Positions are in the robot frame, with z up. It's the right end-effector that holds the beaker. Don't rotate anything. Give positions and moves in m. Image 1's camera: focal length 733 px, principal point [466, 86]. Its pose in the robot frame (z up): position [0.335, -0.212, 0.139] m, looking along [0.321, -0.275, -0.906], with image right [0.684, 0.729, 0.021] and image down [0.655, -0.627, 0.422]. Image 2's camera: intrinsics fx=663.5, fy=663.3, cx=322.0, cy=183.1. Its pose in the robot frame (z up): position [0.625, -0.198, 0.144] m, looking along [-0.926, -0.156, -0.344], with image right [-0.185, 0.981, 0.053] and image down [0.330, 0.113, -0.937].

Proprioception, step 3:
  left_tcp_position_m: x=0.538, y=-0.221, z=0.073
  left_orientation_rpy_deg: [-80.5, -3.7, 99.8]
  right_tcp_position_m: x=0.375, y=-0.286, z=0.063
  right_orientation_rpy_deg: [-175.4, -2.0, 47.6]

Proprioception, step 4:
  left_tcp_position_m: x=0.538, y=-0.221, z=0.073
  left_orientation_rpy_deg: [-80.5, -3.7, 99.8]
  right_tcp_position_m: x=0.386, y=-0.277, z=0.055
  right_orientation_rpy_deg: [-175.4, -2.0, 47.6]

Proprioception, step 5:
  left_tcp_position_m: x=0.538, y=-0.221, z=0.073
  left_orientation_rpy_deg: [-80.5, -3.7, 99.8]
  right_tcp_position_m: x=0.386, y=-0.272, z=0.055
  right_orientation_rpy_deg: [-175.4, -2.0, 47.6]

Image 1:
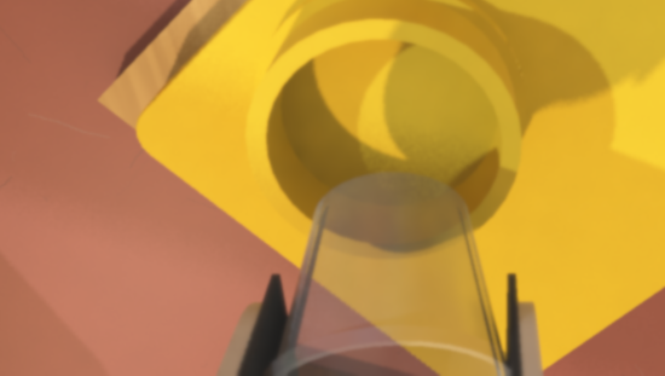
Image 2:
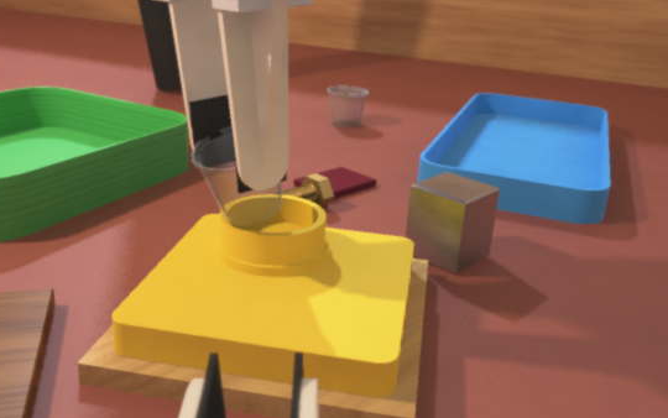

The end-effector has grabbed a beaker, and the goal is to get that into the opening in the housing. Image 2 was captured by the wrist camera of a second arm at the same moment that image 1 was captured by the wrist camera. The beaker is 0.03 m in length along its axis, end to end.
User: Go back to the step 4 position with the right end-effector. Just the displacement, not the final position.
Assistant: x=0.000, y=-0.005, z=0.000

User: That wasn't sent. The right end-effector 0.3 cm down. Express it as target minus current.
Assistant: x=0.000, y=0.000, z=-0.003

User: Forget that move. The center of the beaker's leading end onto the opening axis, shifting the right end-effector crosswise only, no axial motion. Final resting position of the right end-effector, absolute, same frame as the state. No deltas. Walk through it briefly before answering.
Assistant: Now at x=0.386, y=-0.272, z=0.055
Move by x=-0.008, y=0.006, z=0.000
x: 0.386 - 0.008 = 0.378
y: -0.272 + 0.006 = -0.266
z: 0.055 + 0.000 = 0.055
So: x=0.378, y=-0.266, z=0.055
